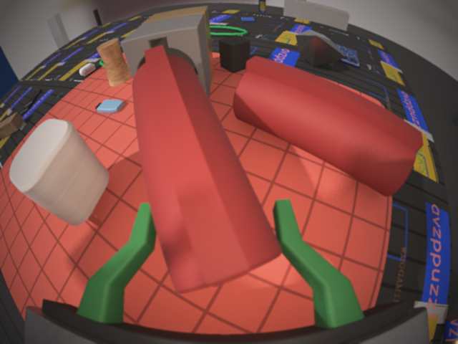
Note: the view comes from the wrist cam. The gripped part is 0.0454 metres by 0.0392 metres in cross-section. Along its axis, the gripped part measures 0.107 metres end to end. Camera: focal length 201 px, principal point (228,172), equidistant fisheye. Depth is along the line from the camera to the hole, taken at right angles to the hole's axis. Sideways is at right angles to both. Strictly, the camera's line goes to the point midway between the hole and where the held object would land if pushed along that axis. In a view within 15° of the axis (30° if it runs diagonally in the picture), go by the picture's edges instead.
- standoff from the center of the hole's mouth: 8.0 mm
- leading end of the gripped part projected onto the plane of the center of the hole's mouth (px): (166,76)
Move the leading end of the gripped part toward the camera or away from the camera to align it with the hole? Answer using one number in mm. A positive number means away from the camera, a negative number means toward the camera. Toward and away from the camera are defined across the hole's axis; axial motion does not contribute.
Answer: 0.0
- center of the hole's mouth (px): (166,76)
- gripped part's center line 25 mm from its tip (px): (171,108)
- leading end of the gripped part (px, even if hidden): (164,83)
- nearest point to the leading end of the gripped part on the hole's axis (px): (164,82)
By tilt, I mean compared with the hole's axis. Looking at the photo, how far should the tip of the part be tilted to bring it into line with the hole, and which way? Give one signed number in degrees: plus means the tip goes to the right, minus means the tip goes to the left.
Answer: 20.8°
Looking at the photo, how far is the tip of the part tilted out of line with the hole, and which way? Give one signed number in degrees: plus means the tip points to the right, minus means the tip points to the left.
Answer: -20.8°
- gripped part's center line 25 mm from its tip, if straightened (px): (153,108)
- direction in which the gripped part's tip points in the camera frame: [-0.37, -0.83, 0.42]
